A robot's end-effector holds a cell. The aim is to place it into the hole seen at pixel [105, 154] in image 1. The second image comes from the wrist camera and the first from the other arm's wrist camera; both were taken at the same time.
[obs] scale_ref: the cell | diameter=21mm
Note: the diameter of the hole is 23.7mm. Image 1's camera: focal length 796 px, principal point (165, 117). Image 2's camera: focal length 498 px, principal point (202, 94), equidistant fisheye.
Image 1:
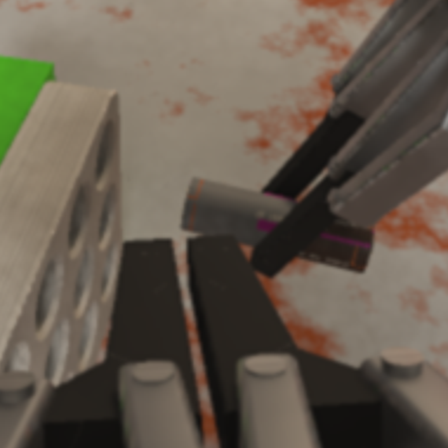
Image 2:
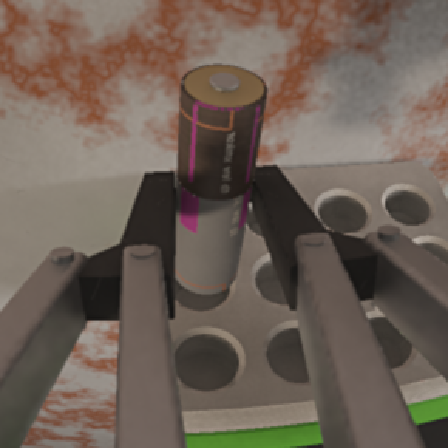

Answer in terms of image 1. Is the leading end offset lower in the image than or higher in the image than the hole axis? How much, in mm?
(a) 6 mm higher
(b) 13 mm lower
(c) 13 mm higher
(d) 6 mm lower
b

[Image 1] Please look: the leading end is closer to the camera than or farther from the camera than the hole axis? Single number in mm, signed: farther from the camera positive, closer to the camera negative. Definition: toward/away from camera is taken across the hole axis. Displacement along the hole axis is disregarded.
13

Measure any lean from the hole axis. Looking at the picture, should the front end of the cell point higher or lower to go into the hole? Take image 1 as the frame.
lower

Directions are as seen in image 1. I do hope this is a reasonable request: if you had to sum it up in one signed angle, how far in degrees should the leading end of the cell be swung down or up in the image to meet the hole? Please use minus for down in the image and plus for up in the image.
-4°
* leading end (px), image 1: (187, 203)
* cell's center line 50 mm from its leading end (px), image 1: (315, 233)
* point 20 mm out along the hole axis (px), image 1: (157, 162)
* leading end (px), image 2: (205, 269)
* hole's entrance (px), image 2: (206, 359)
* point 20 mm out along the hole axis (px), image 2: (207, 335)
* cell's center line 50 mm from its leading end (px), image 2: (217, 150)
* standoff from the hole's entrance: 32 mm
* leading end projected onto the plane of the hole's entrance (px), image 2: (203, 316)
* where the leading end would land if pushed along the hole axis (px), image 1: (106, 190)

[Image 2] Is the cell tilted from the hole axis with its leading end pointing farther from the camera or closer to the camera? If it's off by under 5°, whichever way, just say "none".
none
